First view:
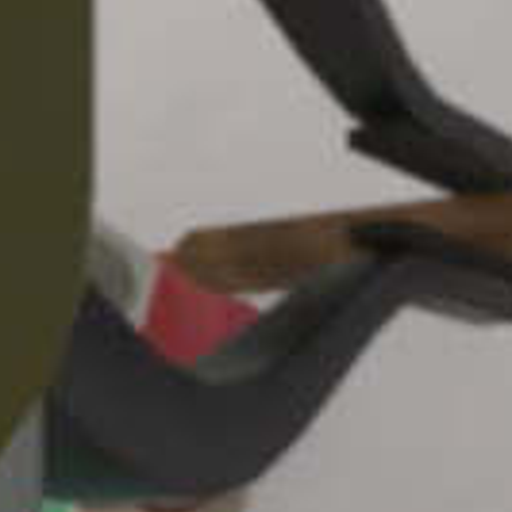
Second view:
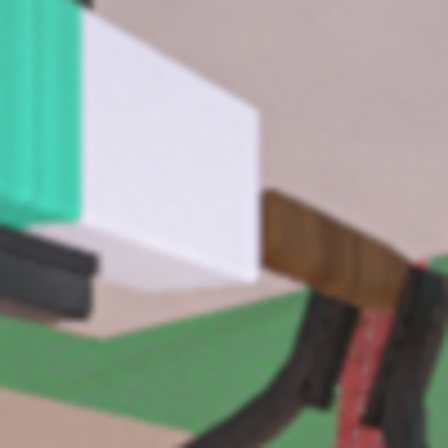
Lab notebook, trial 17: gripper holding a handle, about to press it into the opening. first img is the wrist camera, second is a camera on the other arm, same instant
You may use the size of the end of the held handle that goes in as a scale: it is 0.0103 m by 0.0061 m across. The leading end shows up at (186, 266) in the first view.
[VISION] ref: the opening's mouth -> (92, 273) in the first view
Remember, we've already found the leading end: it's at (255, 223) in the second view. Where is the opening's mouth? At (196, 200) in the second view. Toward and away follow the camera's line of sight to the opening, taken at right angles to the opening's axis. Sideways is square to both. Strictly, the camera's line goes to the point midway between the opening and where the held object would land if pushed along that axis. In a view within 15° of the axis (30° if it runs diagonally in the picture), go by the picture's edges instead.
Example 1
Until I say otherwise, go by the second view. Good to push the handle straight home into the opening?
No. Twist the handle 3.3 degrees anticlockwise, as seen from its rear end. Then guide it straight in.

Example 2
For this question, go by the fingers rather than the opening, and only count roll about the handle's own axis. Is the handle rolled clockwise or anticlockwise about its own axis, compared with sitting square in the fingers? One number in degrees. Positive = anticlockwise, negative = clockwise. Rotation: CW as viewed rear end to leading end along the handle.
-22.5
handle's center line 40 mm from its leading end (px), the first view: (451, 236)
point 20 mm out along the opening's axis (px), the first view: (209, 259)
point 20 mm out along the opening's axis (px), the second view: (271, 232)
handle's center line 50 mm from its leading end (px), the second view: (398, 284)
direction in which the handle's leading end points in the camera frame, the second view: [-0.42, 0.00, -0.91]
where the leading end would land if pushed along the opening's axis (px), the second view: (193, 197)
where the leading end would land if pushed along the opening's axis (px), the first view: (94, 276)
